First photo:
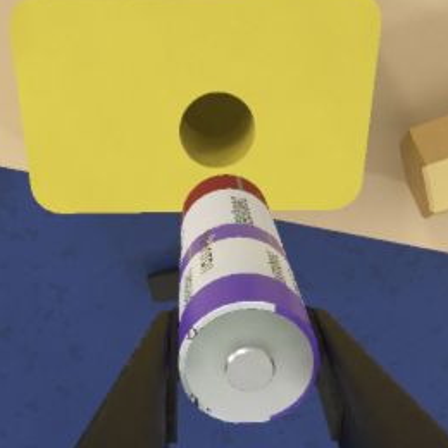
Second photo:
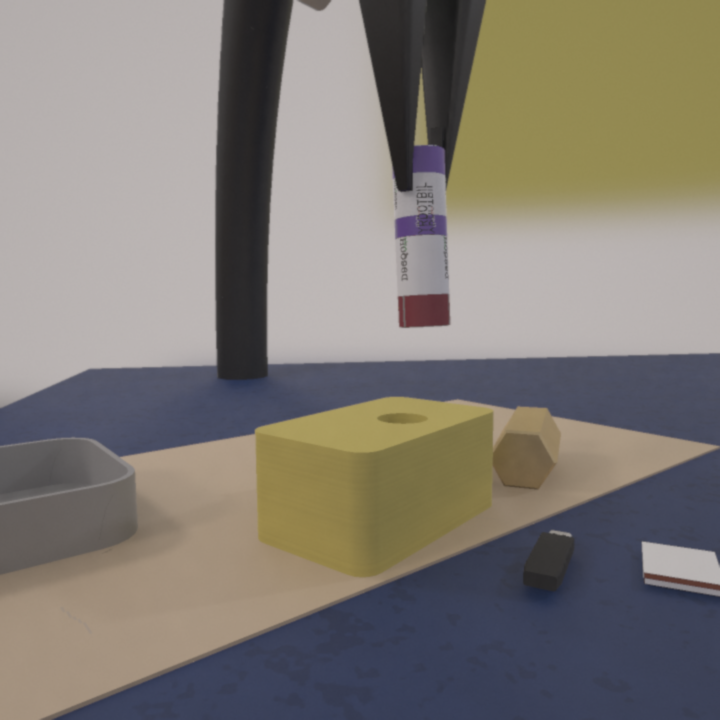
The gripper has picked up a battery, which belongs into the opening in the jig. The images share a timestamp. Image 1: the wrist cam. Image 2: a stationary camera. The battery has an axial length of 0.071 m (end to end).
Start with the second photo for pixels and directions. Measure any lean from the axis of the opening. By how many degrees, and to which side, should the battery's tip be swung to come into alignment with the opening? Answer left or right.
3 degrees, left
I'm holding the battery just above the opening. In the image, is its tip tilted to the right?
Yes
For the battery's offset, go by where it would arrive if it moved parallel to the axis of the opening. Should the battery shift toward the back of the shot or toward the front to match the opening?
Toward the back
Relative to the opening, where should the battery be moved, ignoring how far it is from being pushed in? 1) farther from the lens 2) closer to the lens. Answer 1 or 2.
1
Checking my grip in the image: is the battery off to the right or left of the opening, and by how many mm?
Right, 9.1 mm
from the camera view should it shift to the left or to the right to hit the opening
to the left
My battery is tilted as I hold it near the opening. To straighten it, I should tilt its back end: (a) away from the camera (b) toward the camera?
b
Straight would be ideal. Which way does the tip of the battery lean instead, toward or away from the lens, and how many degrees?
Toward the lens, 2°
